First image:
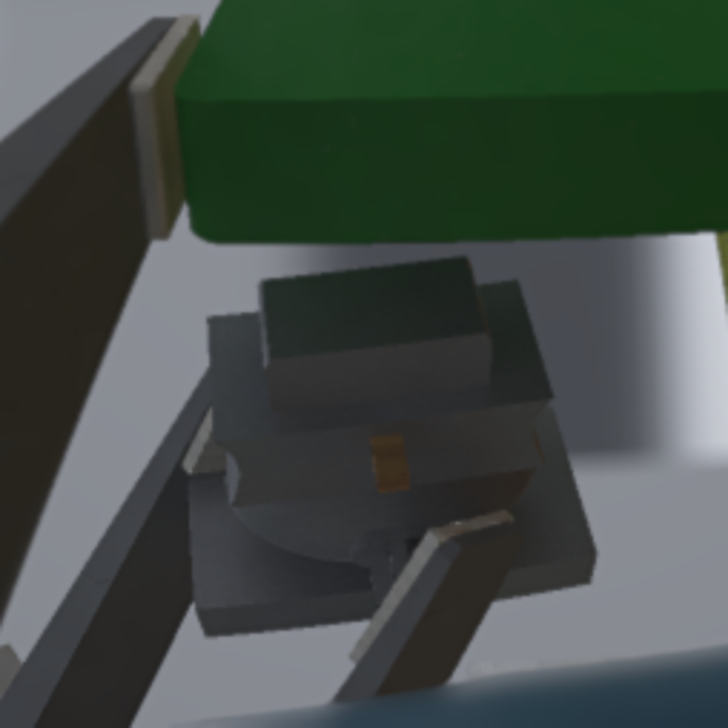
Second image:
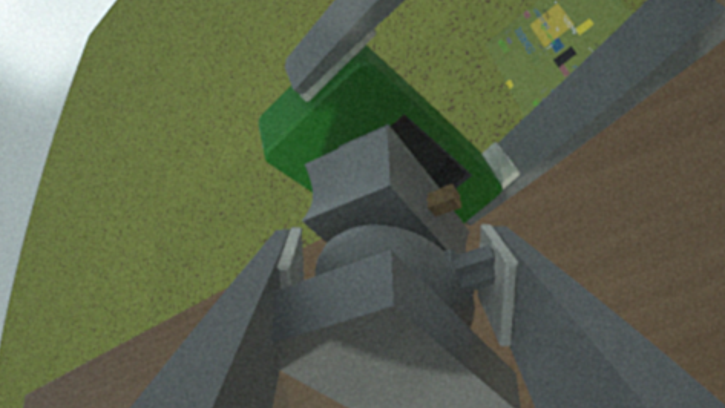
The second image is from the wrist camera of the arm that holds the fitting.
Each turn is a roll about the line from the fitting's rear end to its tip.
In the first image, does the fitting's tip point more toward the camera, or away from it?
toward

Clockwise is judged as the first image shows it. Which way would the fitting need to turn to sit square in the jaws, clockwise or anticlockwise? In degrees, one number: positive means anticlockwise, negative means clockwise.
31

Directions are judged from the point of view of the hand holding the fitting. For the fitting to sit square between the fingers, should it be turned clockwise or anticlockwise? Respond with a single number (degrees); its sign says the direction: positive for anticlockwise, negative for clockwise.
-31
